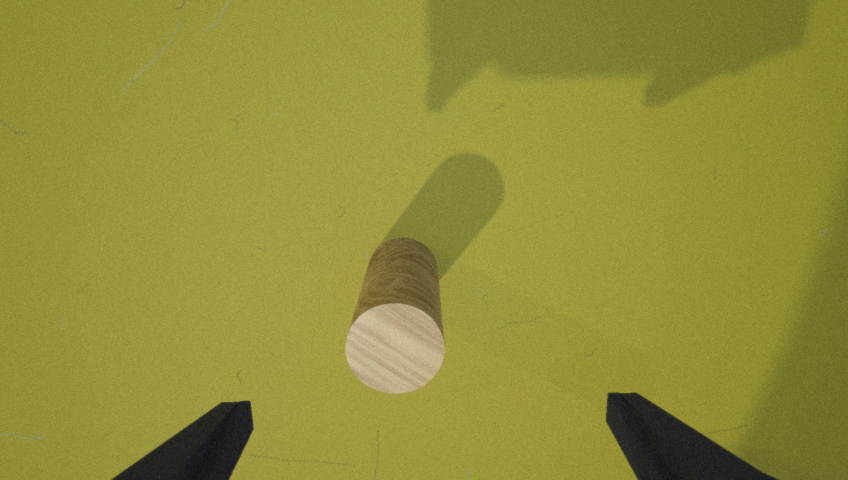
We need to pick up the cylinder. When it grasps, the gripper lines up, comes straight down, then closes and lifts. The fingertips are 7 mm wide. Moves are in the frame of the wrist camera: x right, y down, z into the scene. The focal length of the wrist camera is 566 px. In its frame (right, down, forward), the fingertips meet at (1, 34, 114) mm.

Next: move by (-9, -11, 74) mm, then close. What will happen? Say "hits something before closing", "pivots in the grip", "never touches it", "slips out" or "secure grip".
secure grip
